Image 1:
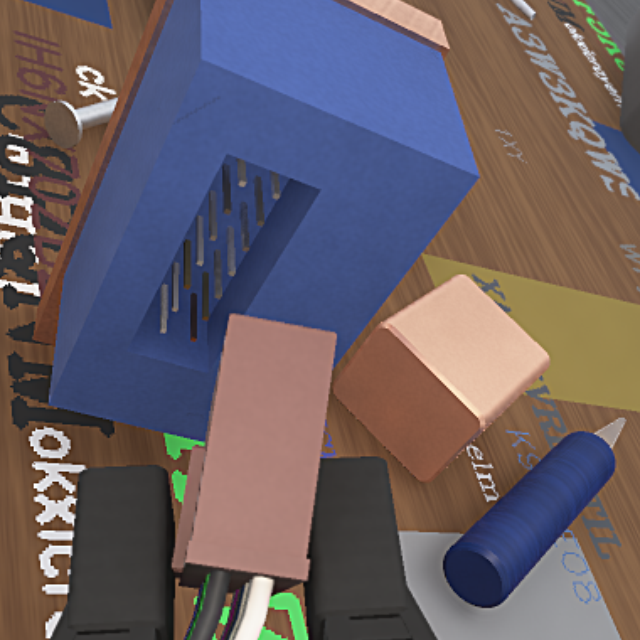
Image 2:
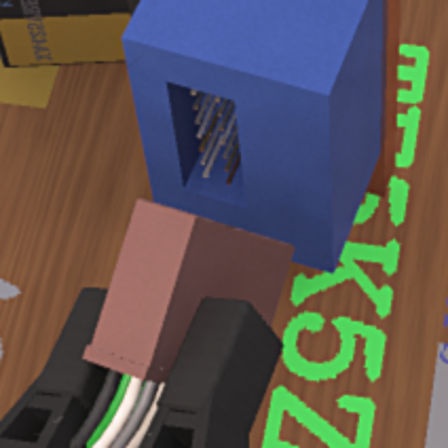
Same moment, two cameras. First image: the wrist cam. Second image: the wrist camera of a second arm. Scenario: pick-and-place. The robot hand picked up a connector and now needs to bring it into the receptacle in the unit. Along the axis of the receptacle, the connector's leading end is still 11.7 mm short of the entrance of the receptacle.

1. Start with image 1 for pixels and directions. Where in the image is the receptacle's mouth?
(216, 276)

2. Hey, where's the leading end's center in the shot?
(266, 369)

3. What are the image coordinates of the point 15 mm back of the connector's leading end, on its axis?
(246, 494)

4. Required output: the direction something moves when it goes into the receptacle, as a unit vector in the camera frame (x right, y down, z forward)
[-0.08, -0.79, 0.61]

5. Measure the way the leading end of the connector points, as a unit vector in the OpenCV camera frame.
[0.13, -0.96, 0.24]

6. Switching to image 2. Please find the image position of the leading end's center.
(219, 222)

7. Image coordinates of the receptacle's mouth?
(207, 147)

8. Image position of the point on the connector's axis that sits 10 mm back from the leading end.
(201, 284)

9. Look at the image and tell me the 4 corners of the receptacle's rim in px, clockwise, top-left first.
(166, 81), (234, 100), (246, 208), (183, 189)

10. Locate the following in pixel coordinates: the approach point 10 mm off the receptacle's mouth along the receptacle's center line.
(184, 198)

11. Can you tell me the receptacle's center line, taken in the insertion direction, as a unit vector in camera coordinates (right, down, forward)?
[0.33, -0.76, 0.56]

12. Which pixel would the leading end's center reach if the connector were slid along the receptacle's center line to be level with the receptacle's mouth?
(246, 162)

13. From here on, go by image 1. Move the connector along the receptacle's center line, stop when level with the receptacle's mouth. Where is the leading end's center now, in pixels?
(261, 299)

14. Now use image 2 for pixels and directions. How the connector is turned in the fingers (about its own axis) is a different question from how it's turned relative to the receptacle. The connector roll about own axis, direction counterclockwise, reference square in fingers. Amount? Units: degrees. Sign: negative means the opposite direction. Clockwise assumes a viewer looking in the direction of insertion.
-5.0

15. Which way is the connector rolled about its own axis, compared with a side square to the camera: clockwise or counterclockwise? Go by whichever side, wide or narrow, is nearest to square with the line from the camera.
counterclockwise

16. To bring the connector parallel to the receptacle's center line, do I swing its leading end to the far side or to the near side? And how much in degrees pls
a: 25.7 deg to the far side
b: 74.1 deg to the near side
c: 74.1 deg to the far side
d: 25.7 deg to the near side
a

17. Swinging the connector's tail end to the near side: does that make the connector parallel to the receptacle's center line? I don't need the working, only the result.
yes

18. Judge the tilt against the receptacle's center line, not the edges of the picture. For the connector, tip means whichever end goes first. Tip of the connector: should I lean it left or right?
Right.

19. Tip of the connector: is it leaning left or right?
Left.

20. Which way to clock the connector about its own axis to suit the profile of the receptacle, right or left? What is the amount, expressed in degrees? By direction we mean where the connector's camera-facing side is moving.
17.6 deg right

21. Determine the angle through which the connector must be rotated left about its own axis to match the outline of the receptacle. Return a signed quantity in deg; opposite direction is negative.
-17.6

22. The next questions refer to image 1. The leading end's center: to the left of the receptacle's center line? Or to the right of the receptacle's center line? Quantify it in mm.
5 mm right

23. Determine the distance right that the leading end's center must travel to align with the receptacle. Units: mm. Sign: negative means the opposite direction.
-5

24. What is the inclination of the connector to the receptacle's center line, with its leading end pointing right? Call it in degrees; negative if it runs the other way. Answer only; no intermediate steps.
11.4

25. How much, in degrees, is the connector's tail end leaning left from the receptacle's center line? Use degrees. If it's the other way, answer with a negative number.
11.4
